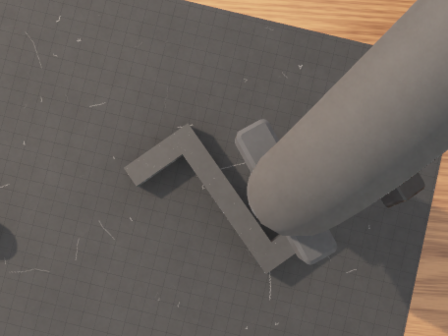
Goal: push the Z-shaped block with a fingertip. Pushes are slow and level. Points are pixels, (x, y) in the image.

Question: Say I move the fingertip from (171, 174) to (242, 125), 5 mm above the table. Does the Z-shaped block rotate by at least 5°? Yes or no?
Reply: Yes

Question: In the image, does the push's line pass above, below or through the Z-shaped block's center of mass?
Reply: Above it

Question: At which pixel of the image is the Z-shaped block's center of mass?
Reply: (226, 197)
